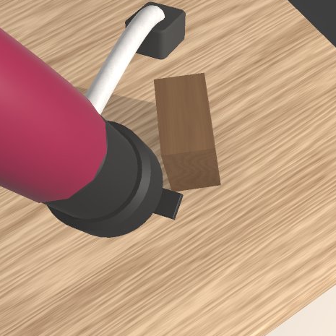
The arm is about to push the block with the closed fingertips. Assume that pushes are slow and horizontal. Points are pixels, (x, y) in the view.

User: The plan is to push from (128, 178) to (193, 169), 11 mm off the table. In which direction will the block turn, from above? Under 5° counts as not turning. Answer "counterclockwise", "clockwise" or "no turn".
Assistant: counterclockwise
